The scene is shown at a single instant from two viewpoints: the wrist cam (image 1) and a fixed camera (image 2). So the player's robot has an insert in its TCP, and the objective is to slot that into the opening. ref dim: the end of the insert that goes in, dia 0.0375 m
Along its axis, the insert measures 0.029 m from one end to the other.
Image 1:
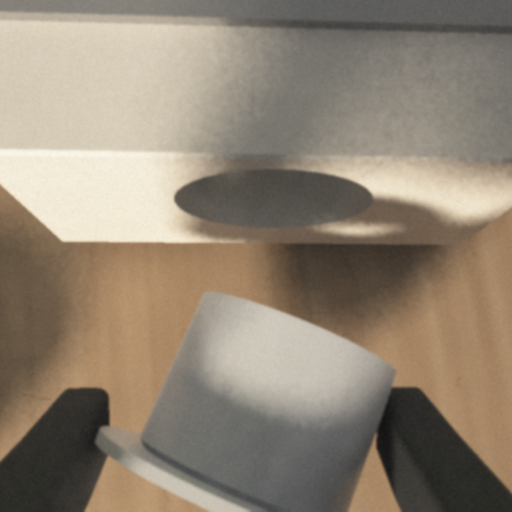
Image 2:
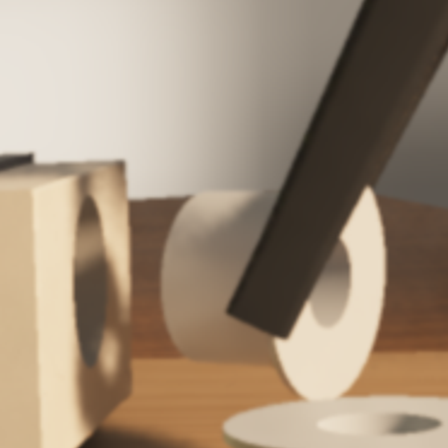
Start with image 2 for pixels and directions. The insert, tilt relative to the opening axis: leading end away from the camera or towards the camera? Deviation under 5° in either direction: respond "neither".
away
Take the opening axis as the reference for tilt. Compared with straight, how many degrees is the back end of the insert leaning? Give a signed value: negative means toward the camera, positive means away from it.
-22°
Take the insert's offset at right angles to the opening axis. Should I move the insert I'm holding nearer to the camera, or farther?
I should move it nearer.
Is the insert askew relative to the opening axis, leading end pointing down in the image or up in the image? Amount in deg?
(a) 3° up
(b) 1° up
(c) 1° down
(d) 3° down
a
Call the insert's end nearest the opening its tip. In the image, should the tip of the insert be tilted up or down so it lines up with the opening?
down
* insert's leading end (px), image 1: (298,334)
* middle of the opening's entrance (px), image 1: (273,202)
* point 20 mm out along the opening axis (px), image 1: (273,306)
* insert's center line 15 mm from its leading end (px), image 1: (266,413)
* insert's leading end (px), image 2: (206,277)
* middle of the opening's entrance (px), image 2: (90,281)
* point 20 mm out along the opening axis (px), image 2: (180,280)
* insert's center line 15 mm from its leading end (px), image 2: (268,279)
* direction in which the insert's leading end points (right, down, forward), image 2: [-0.75, -0.10, 0.65]
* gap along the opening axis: 24.9 mm
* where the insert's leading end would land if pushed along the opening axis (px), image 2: (94,279)
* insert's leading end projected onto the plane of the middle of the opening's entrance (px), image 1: (296,203)
